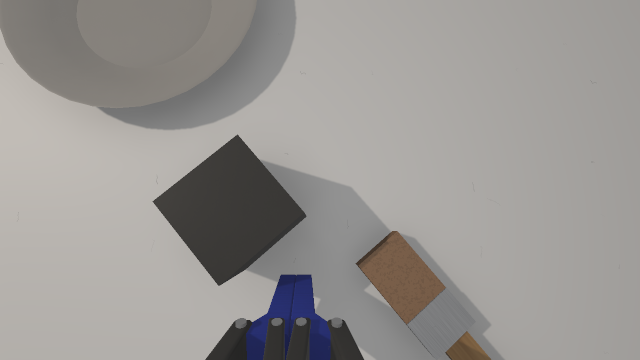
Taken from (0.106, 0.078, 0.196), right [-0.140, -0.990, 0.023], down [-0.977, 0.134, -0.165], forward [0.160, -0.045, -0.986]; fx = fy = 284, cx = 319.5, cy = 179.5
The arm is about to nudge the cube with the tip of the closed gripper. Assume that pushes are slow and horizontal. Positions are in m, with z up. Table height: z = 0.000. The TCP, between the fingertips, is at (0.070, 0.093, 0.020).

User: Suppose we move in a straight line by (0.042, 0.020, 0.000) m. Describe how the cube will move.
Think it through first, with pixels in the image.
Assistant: The push goes from (296, 291) to (254, 225).
In the image, it goes mostly up.
The center of mass is at (241, 210).
The push's line passes through the center of mass.
Pushing up, through the center of mass, slides it with almost no turn.
Answer: It slides along with almost no turn.

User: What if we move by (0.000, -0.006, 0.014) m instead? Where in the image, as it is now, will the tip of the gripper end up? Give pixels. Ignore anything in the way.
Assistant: (305, 295)

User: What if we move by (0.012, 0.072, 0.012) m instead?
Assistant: (159, 293)

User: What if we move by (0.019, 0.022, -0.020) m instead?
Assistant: (261, 260)
